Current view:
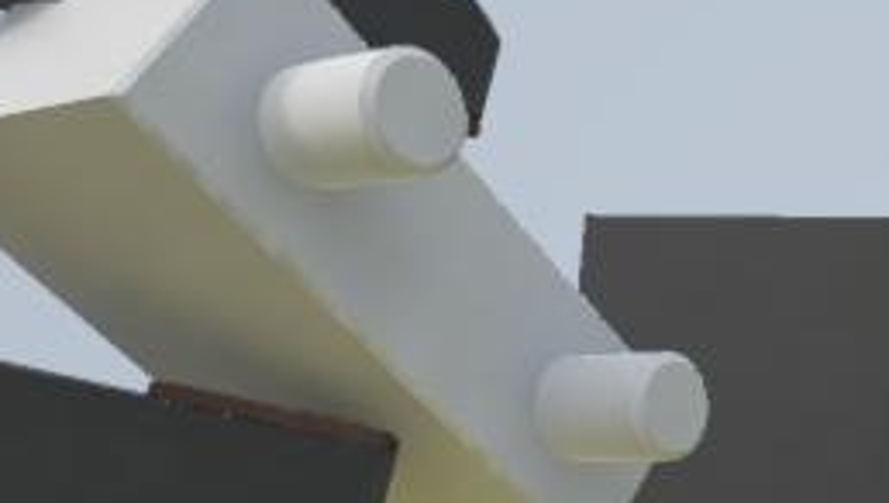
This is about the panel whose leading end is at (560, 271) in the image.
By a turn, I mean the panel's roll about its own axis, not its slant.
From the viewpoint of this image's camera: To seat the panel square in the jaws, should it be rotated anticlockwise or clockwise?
anticlockwise
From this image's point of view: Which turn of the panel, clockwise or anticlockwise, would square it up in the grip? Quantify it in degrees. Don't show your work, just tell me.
anticlockwise, 29°
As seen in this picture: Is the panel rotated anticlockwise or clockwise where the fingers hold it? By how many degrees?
clockwise, 29°
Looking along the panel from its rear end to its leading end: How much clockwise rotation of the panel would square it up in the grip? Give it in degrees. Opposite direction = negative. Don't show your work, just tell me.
+29
